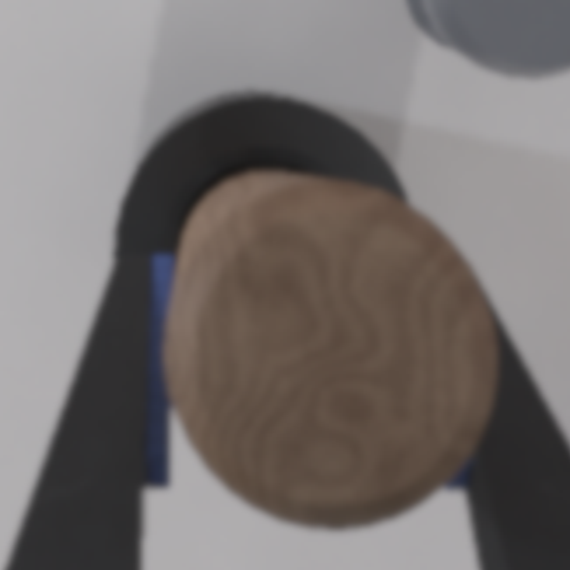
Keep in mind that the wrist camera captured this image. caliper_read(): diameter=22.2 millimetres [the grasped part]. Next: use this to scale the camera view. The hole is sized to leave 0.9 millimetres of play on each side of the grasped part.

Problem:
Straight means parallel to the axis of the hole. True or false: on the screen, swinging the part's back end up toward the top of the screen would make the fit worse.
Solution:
True
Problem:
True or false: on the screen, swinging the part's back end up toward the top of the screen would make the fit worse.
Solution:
True
